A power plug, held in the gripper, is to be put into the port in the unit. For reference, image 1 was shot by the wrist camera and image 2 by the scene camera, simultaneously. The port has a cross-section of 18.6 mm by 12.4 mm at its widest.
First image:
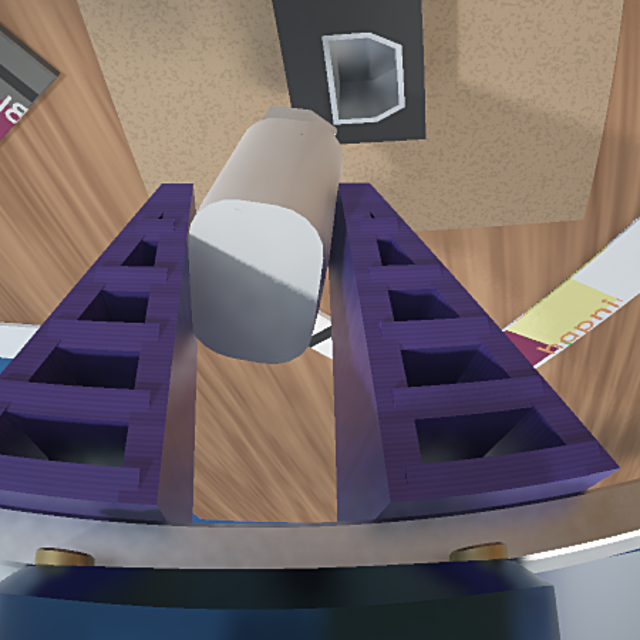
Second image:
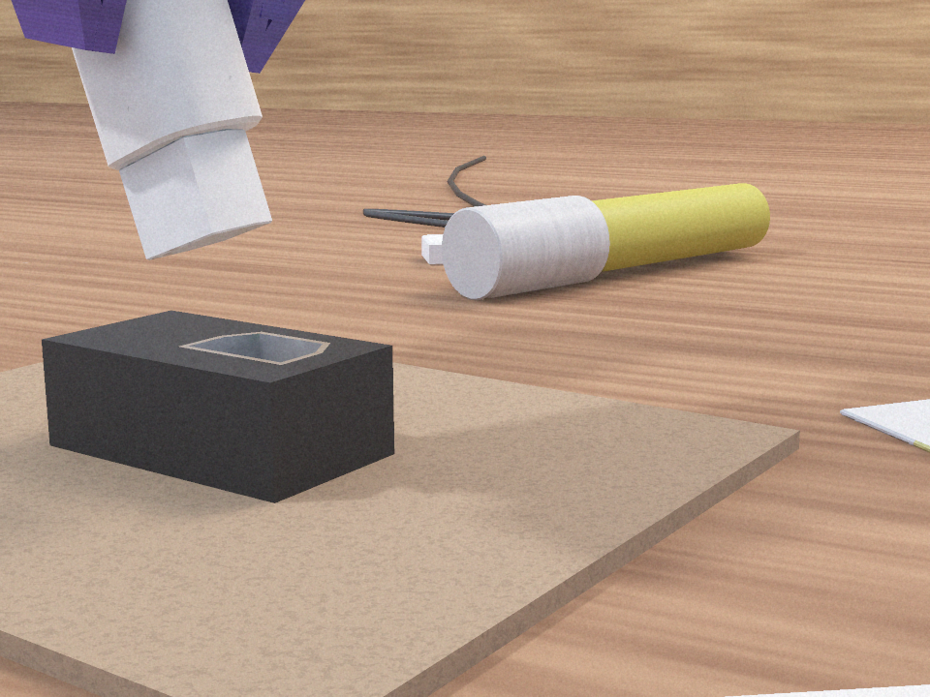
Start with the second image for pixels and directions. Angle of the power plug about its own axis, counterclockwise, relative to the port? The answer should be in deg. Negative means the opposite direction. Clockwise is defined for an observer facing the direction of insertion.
-11
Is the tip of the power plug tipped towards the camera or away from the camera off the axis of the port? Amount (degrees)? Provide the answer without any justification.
12° towards
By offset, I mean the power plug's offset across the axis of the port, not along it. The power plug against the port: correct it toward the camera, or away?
away
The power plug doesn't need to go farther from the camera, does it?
Yes, it does.
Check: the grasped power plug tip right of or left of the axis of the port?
left
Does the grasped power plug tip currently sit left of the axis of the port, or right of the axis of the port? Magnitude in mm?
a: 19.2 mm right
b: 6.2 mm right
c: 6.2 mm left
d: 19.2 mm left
c
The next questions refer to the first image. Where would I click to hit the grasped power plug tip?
(299, 156)
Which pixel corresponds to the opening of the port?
(365, 79)
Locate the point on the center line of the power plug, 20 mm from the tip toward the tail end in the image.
(281, 208)
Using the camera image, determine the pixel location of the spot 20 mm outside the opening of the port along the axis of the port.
(367, 146)
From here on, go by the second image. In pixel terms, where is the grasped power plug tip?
(214, 239)
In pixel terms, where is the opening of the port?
(262, 346)
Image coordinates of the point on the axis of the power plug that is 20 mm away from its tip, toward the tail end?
(171, 99)
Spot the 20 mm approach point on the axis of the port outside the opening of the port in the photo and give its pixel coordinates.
(257, 213)
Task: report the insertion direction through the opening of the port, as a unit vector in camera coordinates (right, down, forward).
[0.00, 0.97, 0.23]
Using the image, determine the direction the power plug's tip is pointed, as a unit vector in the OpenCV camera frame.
[0.28, 0.96, 0.07]
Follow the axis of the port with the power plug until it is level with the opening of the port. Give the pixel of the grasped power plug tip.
(220, 365)
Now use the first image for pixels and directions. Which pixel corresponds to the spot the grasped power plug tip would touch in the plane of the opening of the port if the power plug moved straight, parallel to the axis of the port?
(306, 97)
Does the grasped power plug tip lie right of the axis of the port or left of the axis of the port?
left
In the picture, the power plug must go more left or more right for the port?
More right
